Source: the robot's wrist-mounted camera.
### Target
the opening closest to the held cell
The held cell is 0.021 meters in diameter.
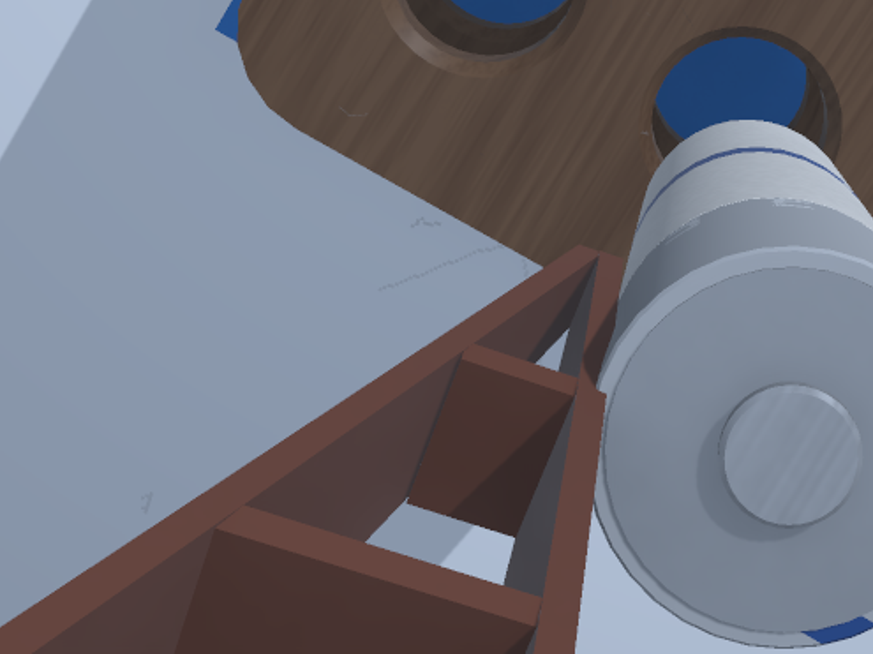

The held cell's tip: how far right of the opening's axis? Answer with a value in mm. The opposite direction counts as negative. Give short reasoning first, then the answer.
Tip at x=746, y=224, opening at x=740, y=127
Gap along the axis ≈ 37.3 mm
Pushed straight in, it lands at x=728, y=131
Its miss has a component of 12.4 px left
Scale that way ≈ 8.03 px/mm
Offset = 12.4 / 8.03 = 1.5 mm
=> -1.5

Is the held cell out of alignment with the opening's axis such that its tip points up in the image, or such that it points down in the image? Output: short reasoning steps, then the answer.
Tip at x=746, y=224
50 mm back along its center line: x=770, y=352
If it were straight, that would be at x=792, y=461
The difference has a component of 106.2 px up in the image
At about 14.36 px/mm, that's 106.2 / 14.36 = 7.4 mm
Its rear end leans asin(7.4 / 50) = 9° that way, so its tip points down in the image
=> Down

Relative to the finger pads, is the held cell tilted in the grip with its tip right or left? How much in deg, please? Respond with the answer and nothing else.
Right, 5 degrees

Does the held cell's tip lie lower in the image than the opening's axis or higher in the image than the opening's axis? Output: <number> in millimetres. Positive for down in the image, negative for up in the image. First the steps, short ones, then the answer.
Tip at x=746, y=224, opening at x=740, y=127
Gap along the axis ≈ 37.3 mm
Pushed straight in, it lands at x=728, y=131
Its miss has a component of 4.2 px down in the image
Scale that way ≈ 7.81 px/mm
Offset = 4.2 / 7.81 = 0.5 mm
=> 0.5

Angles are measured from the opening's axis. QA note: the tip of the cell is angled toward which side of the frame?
Right

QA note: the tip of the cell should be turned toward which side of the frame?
Left

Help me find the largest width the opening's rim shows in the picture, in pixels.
178 px

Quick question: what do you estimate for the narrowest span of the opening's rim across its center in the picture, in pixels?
171 px

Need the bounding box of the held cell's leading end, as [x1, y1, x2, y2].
[641, 120, 851, 328]

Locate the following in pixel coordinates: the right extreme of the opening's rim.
x=829, y=125

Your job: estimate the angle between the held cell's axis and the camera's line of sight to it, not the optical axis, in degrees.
10 degrees
